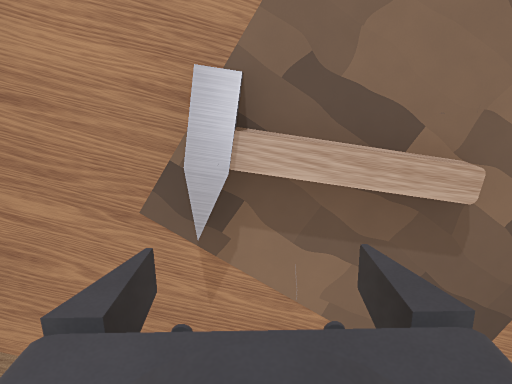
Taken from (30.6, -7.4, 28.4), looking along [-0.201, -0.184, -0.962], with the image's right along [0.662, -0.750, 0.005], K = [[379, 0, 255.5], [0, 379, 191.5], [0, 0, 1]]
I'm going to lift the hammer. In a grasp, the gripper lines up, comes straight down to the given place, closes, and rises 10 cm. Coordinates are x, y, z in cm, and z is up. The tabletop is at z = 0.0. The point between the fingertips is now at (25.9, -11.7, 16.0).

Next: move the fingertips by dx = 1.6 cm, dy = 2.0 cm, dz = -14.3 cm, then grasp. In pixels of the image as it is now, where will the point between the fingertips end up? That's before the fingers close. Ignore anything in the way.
(249, 140)

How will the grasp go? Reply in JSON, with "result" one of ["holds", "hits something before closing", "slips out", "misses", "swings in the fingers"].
{"result": "hits something before closing"}
